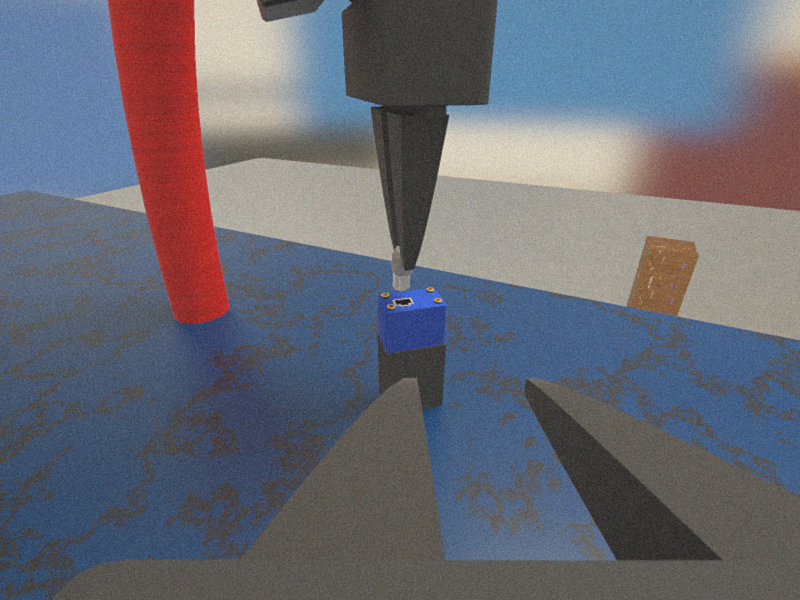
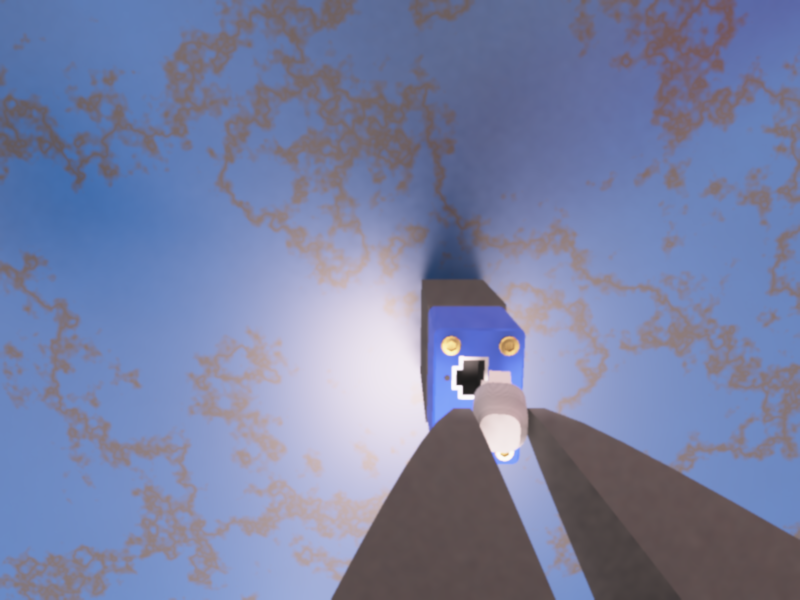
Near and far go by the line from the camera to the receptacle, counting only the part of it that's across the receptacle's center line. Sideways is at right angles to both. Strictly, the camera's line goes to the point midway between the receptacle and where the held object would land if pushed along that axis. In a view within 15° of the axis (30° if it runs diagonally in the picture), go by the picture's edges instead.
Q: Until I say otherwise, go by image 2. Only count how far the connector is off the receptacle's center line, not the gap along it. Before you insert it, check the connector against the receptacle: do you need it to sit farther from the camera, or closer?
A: Closer

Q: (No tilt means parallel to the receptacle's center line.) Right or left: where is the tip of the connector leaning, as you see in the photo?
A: right

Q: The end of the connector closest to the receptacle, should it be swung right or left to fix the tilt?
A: It should be swung left.

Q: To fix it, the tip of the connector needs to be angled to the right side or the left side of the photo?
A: It needs to be angled to the left side.

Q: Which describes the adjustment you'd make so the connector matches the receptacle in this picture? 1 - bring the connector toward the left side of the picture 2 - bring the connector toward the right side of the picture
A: 1
